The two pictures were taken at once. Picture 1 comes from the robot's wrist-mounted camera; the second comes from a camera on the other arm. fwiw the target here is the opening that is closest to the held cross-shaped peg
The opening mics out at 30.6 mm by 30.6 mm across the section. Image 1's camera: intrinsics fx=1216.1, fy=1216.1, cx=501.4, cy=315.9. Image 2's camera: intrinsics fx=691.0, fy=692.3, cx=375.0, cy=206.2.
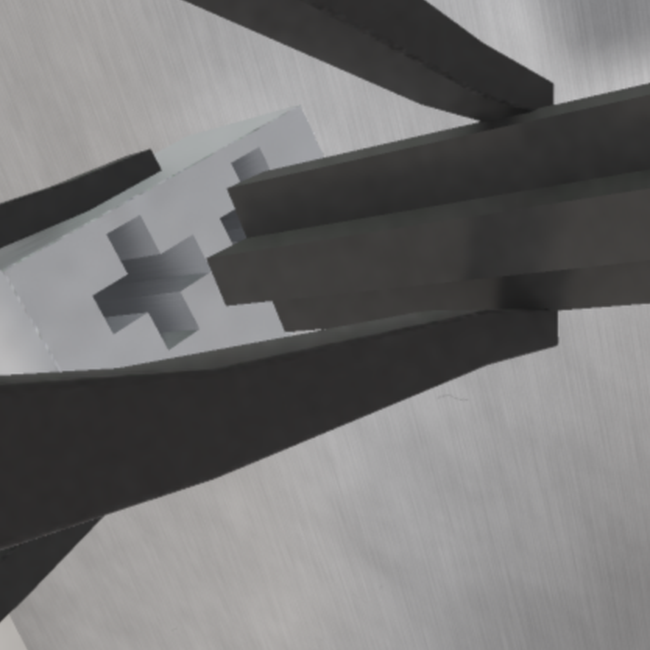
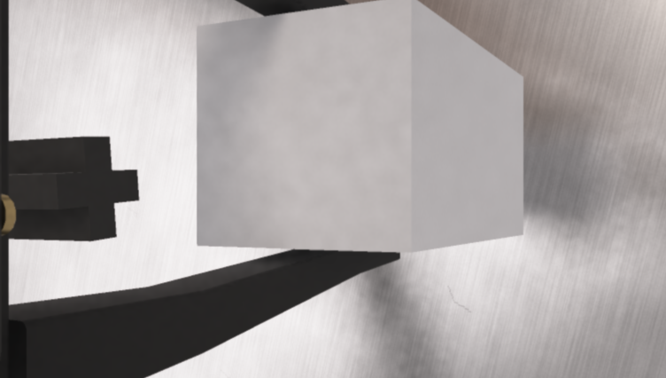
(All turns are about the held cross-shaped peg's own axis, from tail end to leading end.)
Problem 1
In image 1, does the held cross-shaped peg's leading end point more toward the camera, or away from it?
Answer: away
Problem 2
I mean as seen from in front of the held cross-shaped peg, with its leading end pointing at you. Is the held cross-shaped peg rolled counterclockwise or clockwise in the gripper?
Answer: clockwise
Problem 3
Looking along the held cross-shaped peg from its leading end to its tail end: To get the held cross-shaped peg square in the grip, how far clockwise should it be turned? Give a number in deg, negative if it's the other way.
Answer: -23.7
